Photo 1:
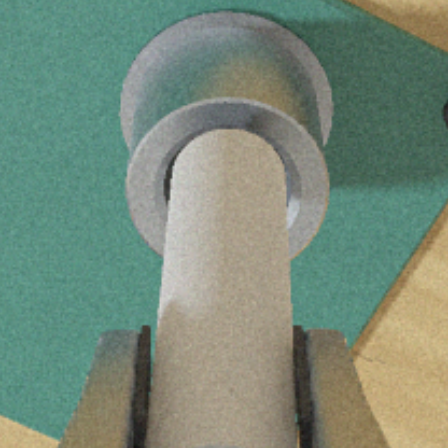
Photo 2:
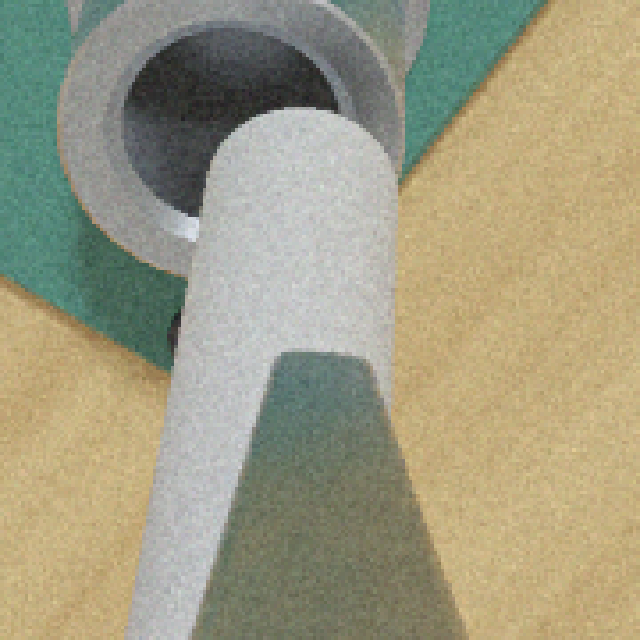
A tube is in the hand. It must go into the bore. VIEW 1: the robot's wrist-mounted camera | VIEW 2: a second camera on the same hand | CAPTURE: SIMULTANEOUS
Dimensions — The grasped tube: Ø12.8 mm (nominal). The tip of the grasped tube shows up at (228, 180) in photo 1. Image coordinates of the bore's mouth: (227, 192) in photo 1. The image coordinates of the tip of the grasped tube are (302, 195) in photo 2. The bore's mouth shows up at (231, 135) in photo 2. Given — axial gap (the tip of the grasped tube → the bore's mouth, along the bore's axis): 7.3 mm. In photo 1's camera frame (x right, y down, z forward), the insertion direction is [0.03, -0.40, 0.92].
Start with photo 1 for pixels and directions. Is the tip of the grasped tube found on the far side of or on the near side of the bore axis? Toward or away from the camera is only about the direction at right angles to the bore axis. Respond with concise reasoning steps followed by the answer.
Photo 1: tip at (228, 180), bore at (227, 192)
Photo 2: tip at (302, 195), bore at (231, 135)
Let g be the gap along the axis, d the offset away from photo 1's camera, and s the offset to the right in photo 1
s ≈ 0.2 mm
In photo 1 it looks -1.4 mm out along the axis: 0.44 g + 0.9 d = -1.4
In photo 2 it looks 5.1 mm across the axis (right is positive): -1.0 d + 0.02 s = 5.1
Solving: g = 7.2 mm, d = -5.1 mm
Answer: Near side
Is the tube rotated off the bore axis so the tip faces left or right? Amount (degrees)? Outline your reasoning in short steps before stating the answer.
Tip at (228, 180)
30 mm back along its center line: (224, 321)
If it were straight, that would be at (231, 316)
The difference has a component of 6.6 px left
At about 10.47 px/mm, that's 6.6 / 10.47 = 0.6 mm
Its rear end leans asin(0.6 / 30) = 1° that way, so its tip points right
Answer: Right, 1°
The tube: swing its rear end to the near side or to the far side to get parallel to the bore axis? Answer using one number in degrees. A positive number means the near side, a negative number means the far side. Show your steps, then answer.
Tip at (228, 180)
30 mm back along its center line: (224, 321)
If it were straight, that would be at (231, 316)
The difference has a component of 5.4 px to the far side
At about 9.08 px/mm, that's 5.4 / 9.08 = 0.6 mm
Its rear end leans asin(0.6 / 30) = 1° that way, so its tip points to the near side
Answer: +1
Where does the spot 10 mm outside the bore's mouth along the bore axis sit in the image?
(228, 231)
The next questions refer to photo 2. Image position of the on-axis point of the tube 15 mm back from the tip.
(290, 306)
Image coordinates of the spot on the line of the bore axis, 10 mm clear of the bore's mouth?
(223, 205)
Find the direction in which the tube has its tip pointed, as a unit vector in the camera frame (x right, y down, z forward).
[0.00, -0.41, 0.91]
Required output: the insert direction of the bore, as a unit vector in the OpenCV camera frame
[-0.01, -0.43, 0.90]
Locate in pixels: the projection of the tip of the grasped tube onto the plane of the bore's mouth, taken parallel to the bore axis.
(305, 144)
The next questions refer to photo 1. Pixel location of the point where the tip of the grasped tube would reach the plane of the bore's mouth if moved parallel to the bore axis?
(228, 153)
